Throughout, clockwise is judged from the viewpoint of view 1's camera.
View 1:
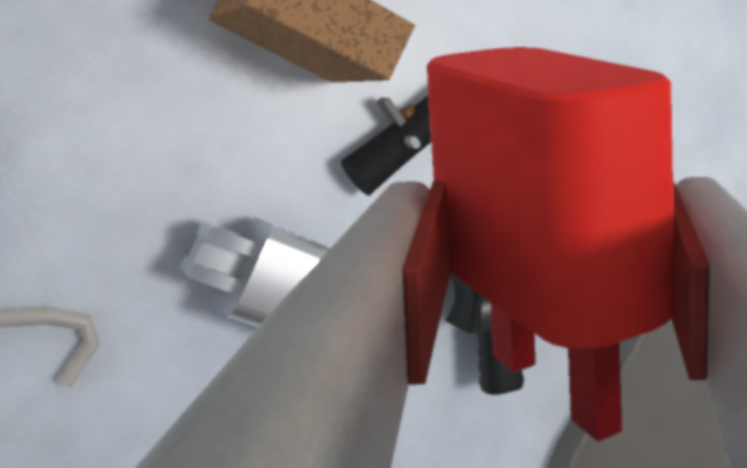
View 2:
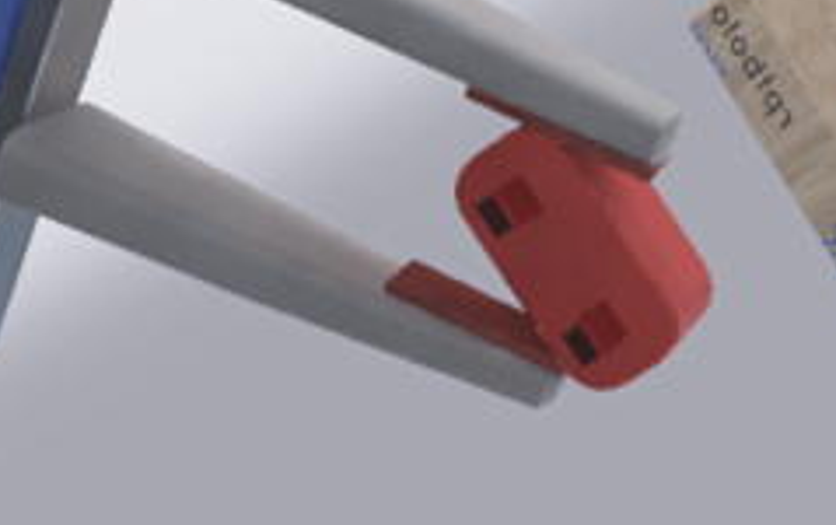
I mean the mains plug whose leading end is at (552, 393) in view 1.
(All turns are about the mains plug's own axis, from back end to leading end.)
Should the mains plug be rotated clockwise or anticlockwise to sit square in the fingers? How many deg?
31.1° clockwise
